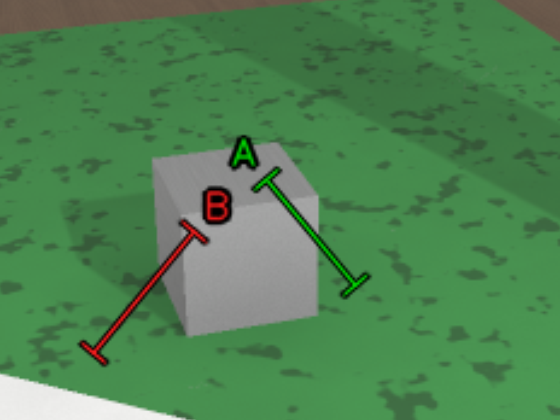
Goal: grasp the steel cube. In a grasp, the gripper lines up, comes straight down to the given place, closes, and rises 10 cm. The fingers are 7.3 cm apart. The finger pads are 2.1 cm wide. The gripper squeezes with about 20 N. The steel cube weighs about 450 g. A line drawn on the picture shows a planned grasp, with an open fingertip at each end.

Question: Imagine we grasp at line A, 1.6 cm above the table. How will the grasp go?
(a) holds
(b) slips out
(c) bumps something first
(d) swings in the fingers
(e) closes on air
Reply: a
